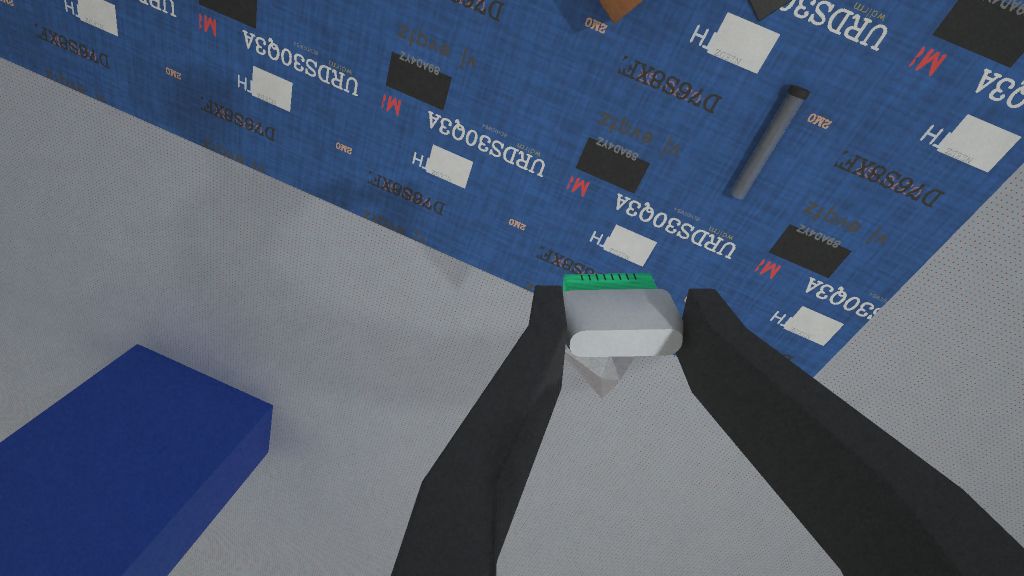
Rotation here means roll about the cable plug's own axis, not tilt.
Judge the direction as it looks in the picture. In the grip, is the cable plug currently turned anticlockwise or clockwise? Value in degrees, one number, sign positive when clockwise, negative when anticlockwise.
-2
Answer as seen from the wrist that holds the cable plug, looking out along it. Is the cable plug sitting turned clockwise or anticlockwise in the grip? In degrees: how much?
2° anticlockwise
